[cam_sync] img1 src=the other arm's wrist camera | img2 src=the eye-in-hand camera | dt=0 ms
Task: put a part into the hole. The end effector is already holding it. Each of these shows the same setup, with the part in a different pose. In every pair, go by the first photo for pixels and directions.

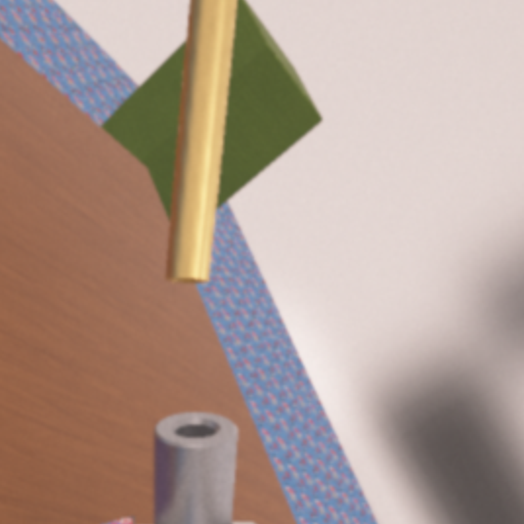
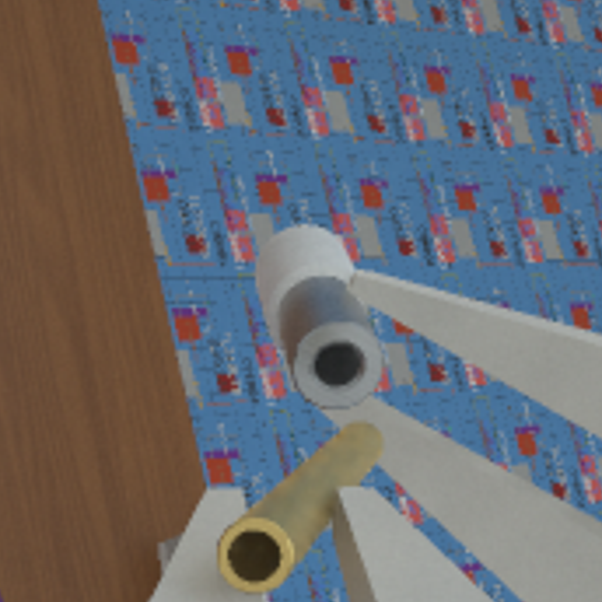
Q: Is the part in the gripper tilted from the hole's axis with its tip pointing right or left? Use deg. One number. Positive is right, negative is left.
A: -4
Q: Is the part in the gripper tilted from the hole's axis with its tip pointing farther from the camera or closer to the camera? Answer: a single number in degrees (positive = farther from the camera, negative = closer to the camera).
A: -21
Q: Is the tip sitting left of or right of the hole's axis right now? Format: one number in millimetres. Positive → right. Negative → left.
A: -2.0

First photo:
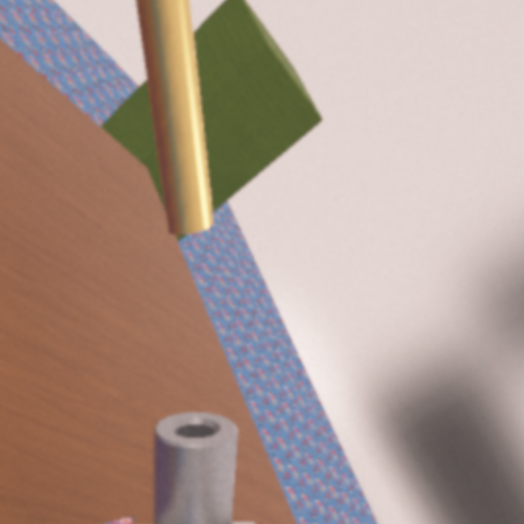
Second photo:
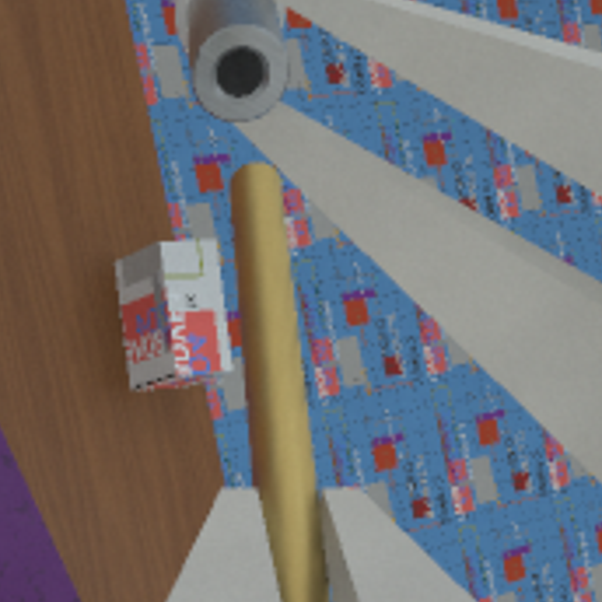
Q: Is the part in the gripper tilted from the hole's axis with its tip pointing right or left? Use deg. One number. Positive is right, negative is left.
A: +9
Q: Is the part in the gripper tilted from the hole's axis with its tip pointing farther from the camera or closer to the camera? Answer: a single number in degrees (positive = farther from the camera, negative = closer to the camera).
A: +7
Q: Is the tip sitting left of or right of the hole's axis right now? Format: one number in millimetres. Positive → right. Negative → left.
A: -1.6

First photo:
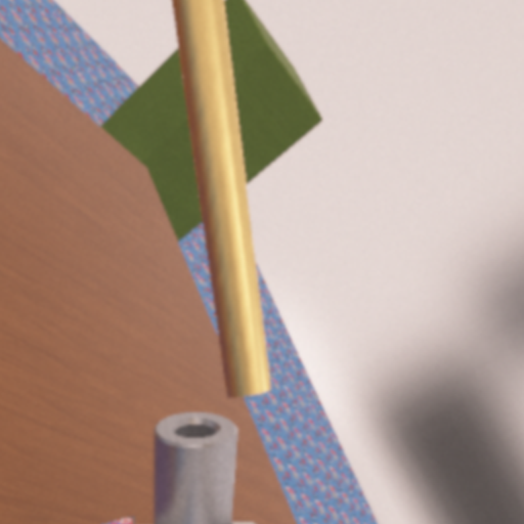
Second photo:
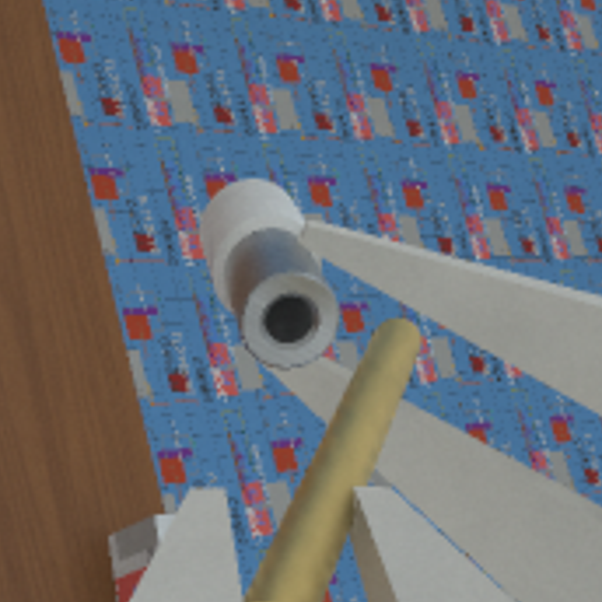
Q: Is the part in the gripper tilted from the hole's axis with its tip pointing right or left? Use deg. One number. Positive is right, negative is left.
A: +11
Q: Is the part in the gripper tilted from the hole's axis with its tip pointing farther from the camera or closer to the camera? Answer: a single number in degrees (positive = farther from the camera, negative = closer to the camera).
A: -15
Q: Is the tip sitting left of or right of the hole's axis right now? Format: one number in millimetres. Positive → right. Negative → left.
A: +7.6

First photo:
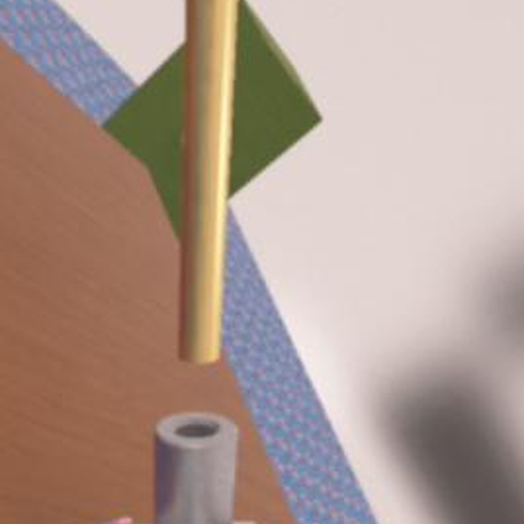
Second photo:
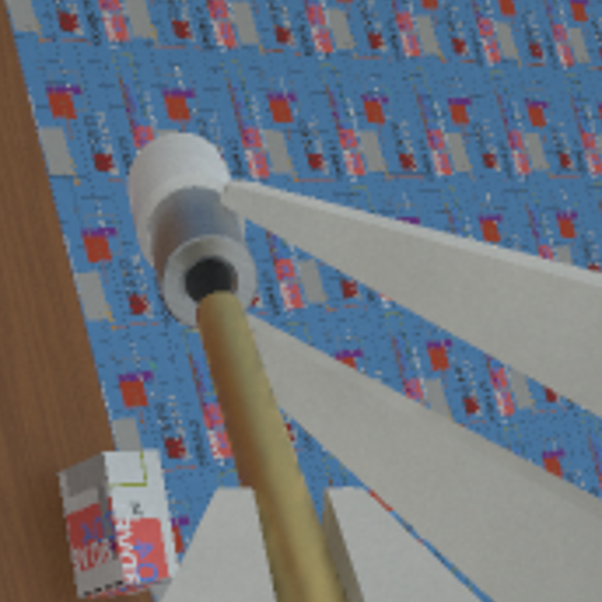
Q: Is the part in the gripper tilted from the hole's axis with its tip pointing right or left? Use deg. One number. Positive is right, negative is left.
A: 0
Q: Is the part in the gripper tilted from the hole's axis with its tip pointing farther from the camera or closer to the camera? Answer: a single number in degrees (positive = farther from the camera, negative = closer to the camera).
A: 0
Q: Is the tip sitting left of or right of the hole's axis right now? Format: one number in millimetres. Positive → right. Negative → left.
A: +0.1
